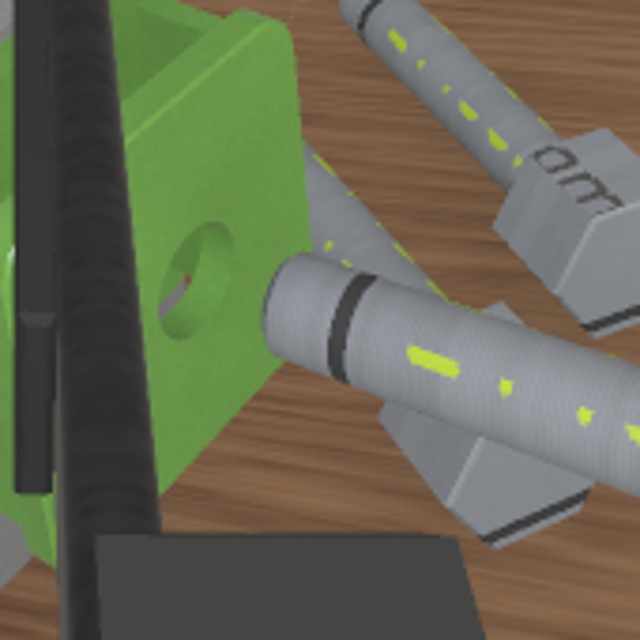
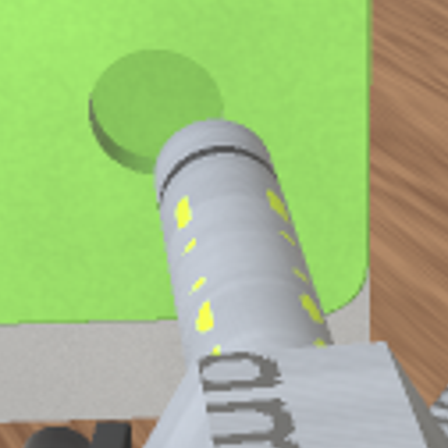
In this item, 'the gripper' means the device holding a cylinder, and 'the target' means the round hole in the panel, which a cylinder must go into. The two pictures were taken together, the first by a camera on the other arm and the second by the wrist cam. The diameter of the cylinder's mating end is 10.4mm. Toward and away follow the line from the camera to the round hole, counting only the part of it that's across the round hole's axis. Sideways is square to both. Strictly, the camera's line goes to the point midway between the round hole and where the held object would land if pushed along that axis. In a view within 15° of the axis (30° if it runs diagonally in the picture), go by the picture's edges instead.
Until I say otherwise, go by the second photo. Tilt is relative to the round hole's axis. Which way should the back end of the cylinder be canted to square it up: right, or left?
It should be canted left.
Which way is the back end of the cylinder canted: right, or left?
It's canted right.
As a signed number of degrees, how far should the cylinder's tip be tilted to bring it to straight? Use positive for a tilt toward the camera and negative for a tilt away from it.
+2°
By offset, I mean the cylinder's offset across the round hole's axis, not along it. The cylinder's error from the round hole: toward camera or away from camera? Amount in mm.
Away from camera, 2.6 mm.
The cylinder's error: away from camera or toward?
Away from the camera.
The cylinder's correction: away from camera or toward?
Toward the camera.
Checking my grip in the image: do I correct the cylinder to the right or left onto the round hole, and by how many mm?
Left, 5.3 mm
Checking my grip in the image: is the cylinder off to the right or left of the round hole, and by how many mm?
Right, 5.3 mm
